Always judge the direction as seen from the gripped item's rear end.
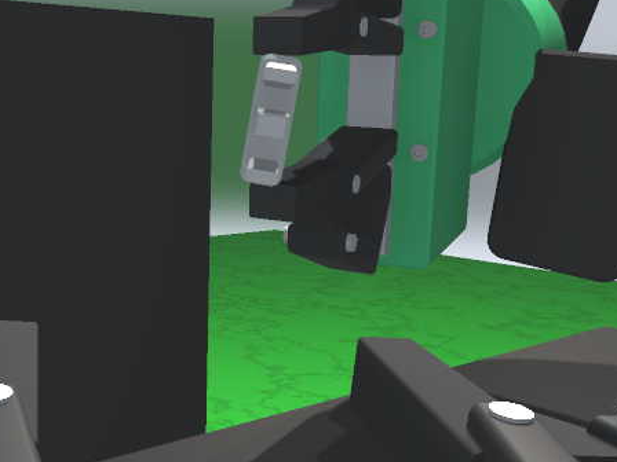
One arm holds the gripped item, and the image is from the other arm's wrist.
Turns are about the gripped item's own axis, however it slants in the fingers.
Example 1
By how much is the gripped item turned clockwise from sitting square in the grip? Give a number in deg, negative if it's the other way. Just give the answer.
-9

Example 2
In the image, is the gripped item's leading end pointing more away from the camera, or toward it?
toward

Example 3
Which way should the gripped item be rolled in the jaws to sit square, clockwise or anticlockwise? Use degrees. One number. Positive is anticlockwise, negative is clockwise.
-9
